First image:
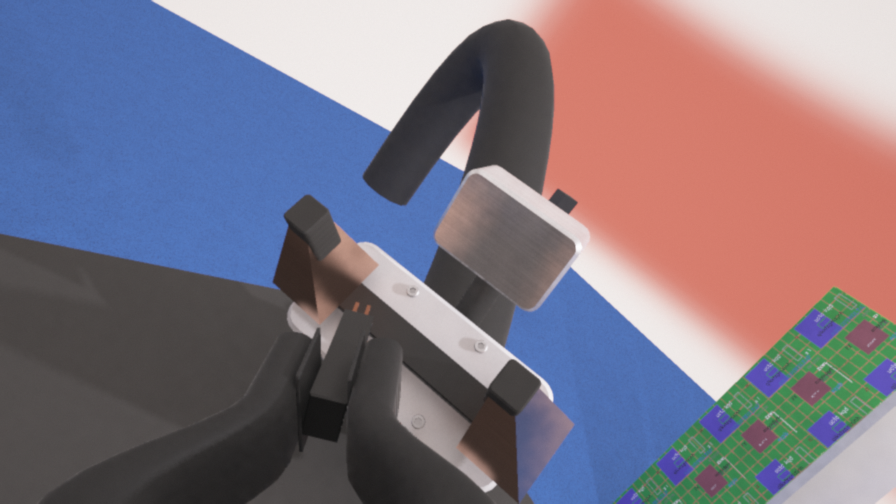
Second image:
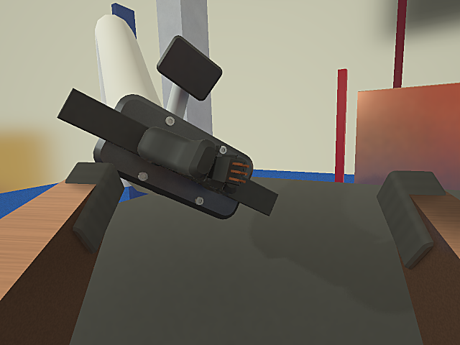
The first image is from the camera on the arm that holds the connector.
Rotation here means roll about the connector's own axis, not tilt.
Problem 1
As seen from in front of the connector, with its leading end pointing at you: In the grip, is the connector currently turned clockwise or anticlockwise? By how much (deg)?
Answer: 12 degrees anticlockwise
